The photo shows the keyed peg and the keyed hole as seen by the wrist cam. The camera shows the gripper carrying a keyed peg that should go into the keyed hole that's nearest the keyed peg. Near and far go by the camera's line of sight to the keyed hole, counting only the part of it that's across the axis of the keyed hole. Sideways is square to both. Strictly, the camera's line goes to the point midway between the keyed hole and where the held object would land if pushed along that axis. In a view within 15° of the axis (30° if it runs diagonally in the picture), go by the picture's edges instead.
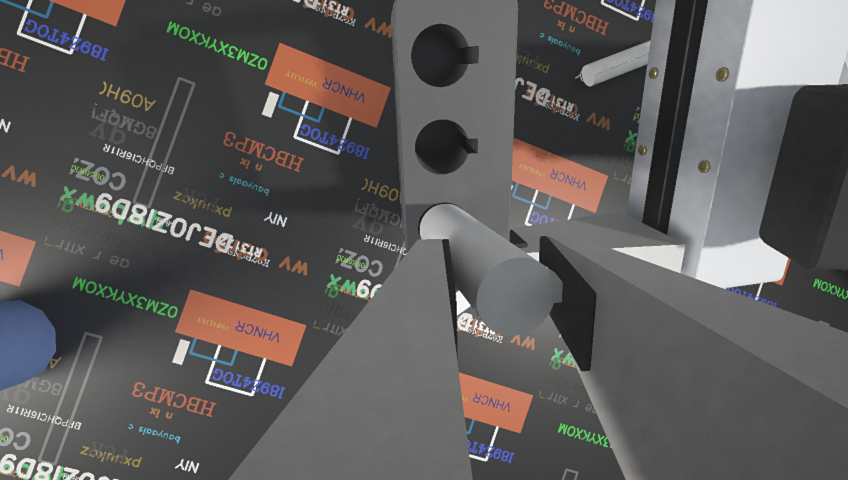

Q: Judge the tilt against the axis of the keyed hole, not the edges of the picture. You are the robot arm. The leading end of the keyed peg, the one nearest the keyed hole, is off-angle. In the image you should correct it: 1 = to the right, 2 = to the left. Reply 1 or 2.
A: 1

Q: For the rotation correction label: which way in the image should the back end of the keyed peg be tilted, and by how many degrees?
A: Left, 8°

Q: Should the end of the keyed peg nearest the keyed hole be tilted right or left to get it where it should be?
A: right

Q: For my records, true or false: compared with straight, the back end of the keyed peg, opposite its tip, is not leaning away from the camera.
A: True

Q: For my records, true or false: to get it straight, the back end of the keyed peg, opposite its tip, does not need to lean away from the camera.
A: False

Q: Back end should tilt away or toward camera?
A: away
